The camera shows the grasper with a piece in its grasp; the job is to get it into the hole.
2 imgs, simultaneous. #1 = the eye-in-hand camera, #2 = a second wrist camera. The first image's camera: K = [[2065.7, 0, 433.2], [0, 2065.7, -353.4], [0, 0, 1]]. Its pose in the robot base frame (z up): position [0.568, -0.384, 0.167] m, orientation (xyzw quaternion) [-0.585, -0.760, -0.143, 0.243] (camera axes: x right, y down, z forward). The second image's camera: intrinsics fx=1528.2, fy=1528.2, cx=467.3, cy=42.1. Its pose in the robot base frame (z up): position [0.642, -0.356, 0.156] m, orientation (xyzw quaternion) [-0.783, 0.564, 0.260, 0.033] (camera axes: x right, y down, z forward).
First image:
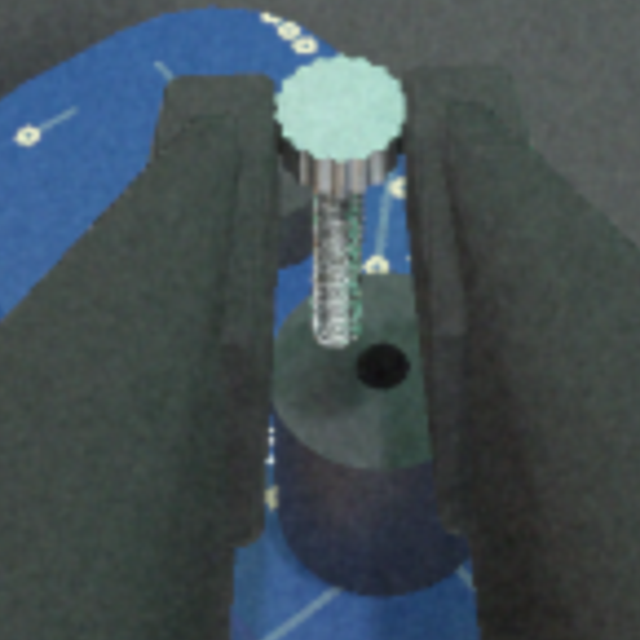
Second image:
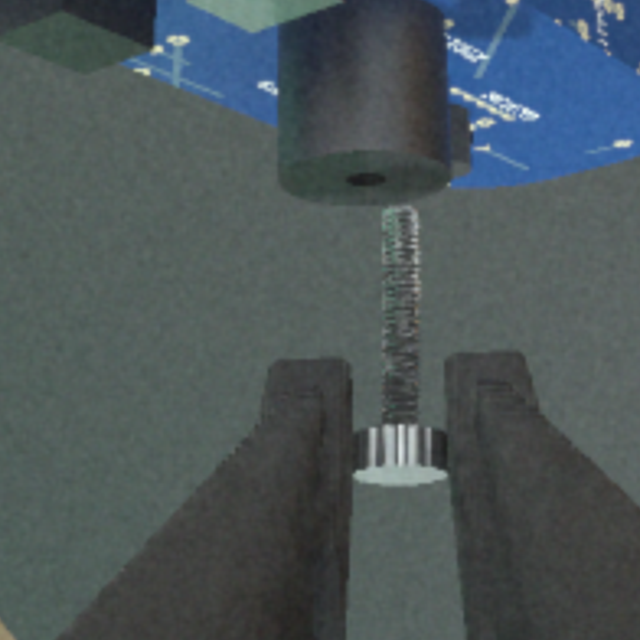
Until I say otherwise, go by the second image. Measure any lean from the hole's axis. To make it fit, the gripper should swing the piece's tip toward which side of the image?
Left

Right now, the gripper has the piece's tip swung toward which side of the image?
Right

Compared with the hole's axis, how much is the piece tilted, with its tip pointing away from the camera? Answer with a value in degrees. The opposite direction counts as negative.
3

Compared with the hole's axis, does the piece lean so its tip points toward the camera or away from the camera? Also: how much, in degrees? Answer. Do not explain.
Away, 3°

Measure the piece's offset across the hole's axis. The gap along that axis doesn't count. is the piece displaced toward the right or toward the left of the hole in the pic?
toward the right

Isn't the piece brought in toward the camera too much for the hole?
No

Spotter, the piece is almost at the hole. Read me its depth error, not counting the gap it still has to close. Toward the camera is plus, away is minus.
-1 mm
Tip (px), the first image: (335, 327)
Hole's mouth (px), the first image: (382, 366)
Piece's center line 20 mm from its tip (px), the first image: (340, 116)
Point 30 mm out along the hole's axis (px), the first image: (378, 14)
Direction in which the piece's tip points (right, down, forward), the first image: [-0.04, 0.78, 0.62]
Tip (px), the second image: (401, 210)
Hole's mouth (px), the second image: (365, 179)
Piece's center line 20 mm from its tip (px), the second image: (400, 465)
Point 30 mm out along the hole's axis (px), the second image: (374, 577)
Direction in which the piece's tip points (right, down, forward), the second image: [-0.02, -0.89, 0.45]
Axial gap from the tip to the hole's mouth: 0.002 m
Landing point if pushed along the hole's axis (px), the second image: (400, 183)
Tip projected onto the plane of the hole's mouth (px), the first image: (336, 350)

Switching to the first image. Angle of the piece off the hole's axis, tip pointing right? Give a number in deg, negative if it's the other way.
-2

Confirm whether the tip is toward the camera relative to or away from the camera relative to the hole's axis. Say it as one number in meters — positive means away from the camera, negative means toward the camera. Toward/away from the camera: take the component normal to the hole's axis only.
0.001
